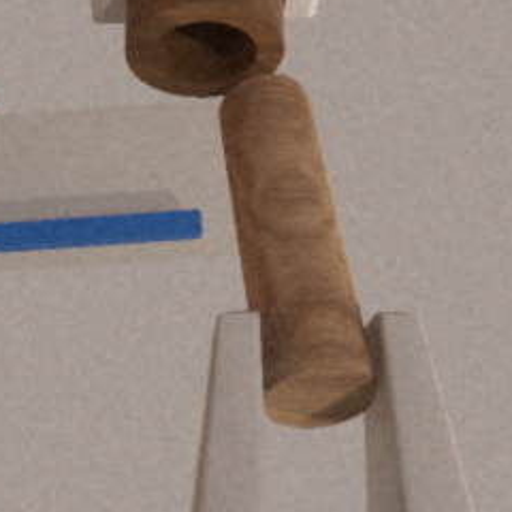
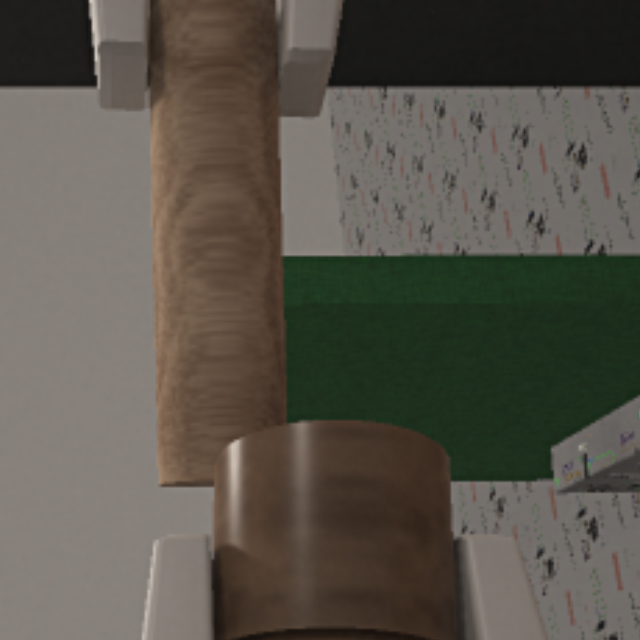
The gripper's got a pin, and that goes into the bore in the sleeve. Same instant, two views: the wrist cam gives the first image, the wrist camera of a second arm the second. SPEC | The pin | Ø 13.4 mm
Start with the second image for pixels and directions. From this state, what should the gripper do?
Tilt the pin's back end 18.8 degrees away from the camera, pivoting on its tip. Shift the pin 10.5 mm right and 9.4 mm toward the camera. Then guide it straight in.
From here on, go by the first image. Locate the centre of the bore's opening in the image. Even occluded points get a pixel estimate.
(204, 54)
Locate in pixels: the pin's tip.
(263, 110)
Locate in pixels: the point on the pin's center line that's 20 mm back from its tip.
(283, 210)
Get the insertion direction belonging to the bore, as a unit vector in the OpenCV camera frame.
[0.00, -0.96, 0.29]
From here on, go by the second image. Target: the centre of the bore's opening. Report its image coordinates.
(330, 468)
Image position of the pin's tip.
(223, 483)
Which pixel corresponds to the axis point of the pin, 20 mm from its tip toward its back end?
(218, 291)
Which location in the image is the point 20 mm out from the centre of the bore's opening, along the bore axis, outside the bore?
(327, 284)
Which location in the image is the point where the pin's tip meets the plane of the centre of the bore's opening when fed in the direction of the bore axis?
(222, 504)
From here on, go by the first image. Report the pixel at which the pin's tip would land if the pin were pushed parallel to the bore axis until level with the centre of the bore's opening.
(263, 96)
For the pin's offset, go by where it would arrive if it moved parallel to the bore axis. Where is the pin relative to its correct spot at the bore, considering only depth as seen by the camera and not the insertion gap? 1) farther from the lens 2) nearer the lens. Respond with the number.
1
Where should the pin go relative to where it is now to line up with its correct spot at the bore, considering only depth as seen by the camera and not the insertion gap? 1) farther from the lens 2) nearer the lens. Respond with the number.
2
